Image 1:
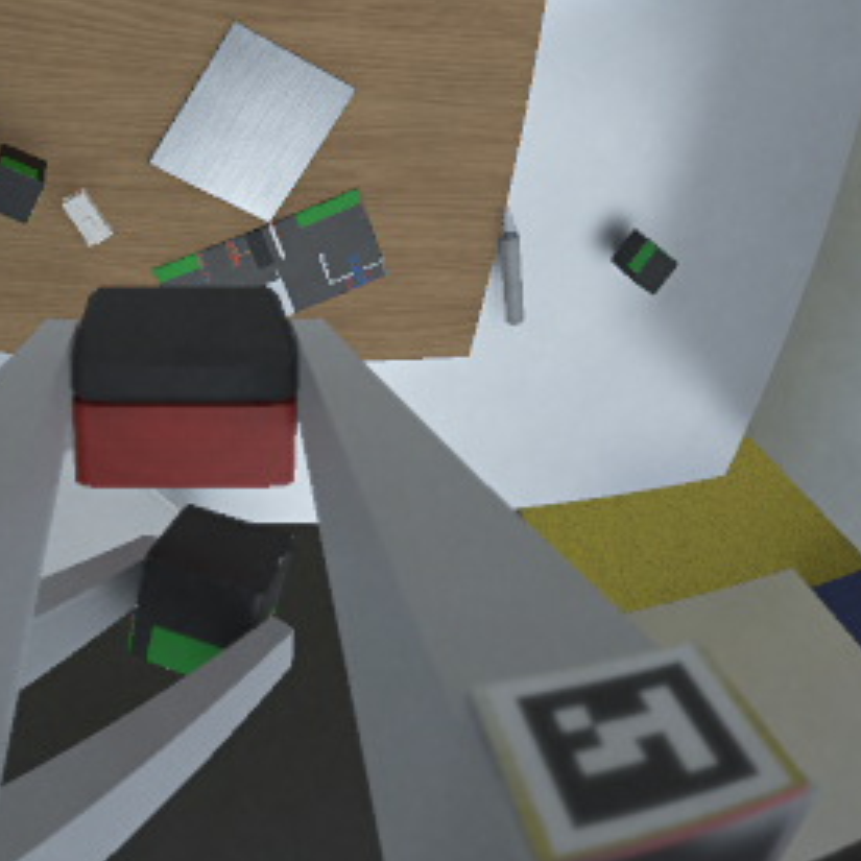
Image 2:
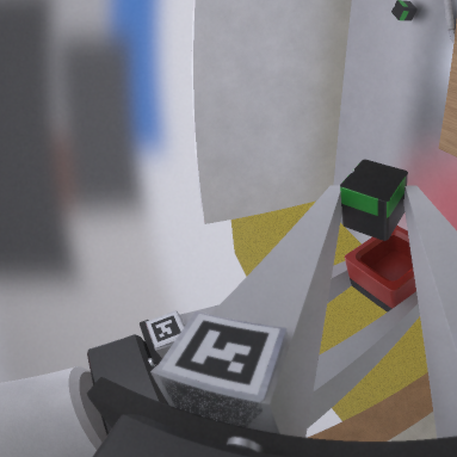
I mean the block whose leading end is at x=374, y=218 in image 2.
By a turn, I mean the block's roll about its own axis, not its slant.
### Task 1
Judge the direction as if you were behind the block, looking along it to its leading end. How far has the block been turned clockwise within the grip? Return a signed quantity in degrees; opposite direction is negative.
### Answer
26
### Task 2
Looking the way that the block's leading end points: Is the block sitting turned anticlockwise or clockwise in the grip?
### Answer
clockwise
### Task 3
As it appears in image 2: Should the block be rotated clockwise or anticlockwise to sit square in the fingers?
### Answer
anticlockwise
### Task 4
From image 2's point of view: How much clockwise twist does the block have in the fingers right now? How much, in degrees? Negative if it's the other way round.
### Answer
26
